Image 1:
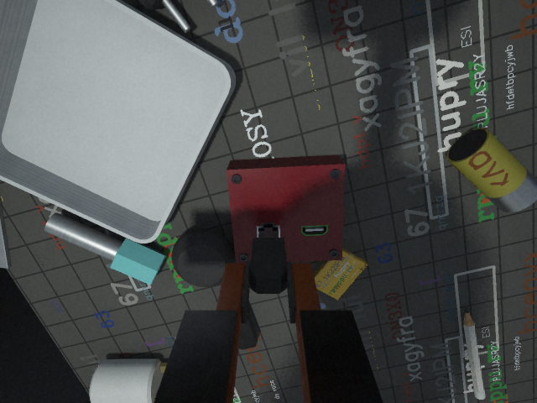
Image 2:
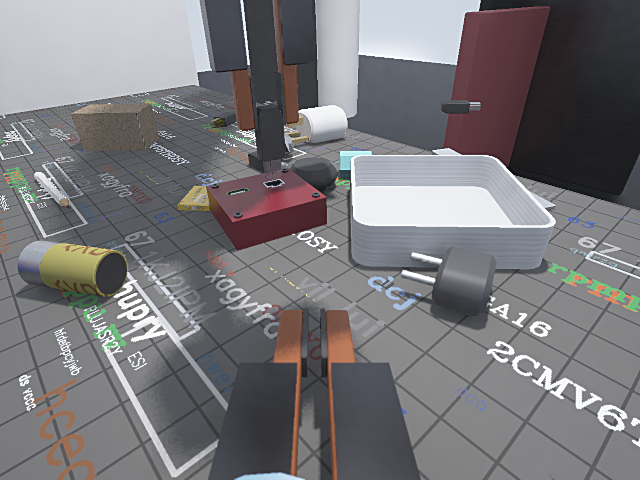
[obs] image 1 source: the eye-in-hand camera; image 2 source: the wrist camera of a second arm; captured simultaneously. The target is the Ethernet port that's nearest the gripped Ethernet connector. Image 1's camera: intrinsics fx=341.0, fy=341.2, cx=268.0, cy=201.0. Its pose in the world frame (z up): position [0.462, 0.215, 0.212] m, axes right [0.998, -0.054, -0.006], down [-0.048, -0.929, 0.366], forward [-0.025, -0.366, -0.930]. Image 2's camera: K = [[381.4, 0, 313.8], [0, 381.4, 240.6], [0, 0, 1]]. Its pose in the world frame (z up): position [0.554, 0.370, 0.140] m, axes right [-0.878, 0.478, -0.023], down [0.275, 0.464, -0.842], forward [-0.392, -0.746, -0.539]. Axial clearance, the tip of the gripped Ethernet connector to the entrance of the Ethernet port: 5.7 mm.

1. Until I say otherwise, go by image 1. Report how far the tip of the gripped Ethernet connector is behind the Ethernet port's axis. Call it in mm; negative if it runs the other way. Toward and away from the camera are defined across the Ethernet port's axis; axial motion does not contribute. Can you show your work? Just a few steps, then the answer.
Image 1: leading end at x=268, y=235, Ethernet port at x=268, y=232
Image 2: leading end at x=273, y=176, Ethernet port at x=273, y=183
Let g be the gap along the axis, d the offset away from image 1's camera, and s the offset to the right in image 1
s ≈ 0.0 mm
In image 1 it looks 1.7 mm out along the axis: 0.45 g + 0.89 d = 1.7
In image 2 it looks 4.9 mm out along the axis: 0.92 g + 0.38 d - 0.12 s = 4.9
Solving: g = 5.7 mm, d = -1.0 mm
Final answer: -1.0
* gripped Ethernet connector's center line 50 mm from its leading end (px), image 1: x=268, y=285
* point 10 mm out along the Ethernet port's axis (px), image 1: x=268, y=240
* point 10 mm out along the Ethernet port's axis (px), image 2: x=272, y=170
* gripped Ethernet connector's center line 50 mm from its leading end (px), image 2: x=267, y=107
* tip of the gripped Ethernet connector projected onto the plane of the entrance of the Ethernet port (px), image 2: x=274, y=183
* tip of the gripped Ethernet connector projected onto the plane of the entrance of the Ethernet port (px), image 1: x=268, y=231

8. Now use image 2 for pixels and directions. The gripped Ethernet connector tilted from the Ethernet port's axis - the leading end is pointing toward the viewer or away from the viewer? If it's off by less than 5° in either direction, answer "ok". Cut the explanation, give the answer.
ok
